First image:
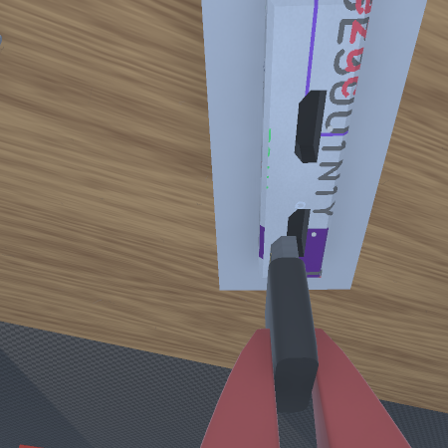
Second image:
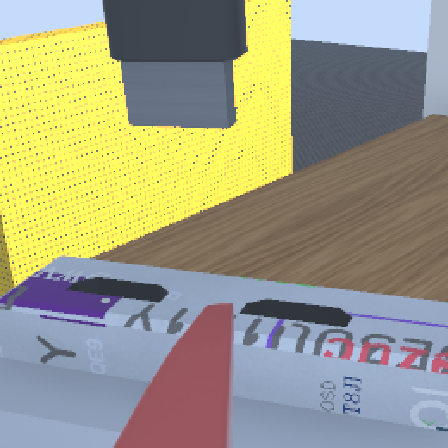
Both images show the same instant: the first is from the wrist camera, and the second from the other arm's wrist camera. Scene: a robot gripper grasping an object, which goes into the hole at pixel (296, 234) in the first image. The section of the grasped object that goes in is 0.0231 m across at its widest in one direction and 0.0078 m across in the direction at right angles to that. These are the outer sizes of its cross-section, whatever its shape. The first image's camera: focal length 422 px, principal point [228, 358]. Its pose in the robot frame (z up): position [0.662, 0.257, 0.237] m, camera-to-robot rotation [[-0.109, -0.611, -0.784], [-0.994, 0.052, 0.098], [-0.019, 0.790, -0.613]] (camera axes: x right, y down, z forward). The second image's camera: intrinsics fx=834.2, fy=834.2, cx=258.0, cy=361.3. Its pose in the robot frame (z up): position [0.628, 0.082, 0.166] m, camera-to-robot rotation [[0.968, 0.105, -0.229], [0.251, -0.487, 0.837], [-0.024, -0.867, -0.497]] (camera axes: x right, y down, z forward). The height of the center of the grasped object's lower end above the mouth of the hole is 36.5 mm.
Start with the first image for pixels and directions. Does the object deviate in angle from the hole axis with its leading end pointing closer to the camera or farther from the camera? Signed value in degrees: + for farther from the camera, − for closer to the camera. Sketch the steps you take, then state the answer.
If it were straight, the object would be seen about 40° from end-on
It's seen about 42° from end-on
Its back end leans 42 - 40 = 2° farther from the camera, so its leading end points closer to the camera
So: -2

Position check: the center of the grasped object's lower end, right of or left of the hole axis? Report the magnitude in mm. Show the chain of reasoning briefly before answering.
Leading end at [280, 263], hole at [296, 234]
Gap along the axis ≈ 36.5 mm
Pushed straight in, it lands at [275, 203]
Its miss has a component of 17.8 px left
Scale that way ≈ 2.48 px/mm
Offset = 17.8 / 2.48 = 7.2 mm
So: left, 7.2 mm

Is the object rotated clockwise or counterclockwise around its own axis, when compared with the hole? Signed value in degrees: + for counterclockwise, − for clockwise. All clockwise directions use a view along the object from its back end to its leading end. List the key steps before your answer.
Across its leading end, its midline runs from [269, 263] to [292, 263]
Matched to the hole, that would run from [269, 263] to [292, 262]
So it's rolled about 1° clockwise
So: -1

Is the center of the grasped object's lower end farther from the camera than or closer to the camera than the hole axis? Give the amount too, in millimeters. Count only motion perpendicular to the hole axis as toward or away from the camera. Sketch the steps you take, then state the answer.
The first image: leading end at [280, 263], hole at [296, 234]
The second image: leading end at [185, 122], hole at [120, 288]
Let g be the gap along the axis, d the offset away from the first image's camera, and s the offset to the right in the first image
s ≈ -7.2 mm
In the first image it looks 8.5 mm out along the axis: 0.59 g + 0.8 d + 0.03 s = 8.5
In the second image it looks 33.7 mm out along the axis: 0.91 g + 0.14 d - 0.38 s = 33.7
Solving: g = 36.5 mm, d = -16.0 mm
So: closer, 16.0 mm

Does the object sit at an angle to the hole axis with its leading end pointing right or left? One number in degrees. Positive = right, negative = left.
0
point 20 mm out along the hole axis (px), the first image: [300, 265]
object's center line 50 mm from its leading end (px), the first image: [292, 386]
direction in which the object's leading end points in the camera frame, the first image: [0.00, -0.81, 0.59]
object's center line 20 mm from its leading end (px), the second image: [175, 22]
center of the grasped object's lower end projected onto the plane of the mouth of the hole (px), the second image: [195, 278]

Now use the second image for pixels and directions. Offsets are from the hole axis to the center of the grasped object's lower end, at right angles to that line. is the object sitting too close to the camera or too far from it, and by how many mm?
too far from the camera, 2.0 mm

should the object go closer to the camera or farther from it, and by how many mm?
closer to the camera, 2.0 mm
